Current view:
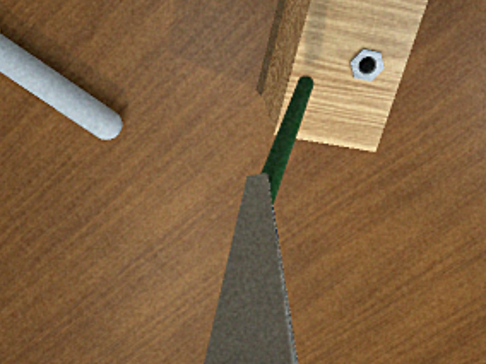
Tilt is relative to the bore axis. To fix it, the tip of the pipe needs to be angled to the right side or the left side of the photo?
It needs to be angled to the left side.
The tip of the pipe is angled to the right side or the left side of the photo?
It is angled to the right side.
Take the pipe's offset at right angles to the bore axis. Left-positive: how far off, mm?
36 mm
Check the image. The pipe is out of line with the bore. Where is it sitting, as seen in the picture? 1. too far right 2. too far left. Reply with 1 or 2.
2
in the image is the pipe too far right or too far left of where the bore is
too far left
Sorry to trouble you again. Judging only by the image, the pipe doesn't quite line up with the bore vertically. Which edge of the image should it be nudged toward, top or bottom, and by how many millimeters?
Top, 5 mm
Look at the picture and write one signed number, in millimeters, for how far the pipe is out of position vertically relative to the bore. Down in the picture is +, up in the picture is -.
+5 mm
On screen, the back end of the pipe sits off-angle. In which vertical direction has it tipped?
Down
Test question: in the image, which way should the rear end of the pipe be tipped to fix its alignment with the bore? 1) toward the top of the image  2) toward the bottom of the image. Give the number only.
1
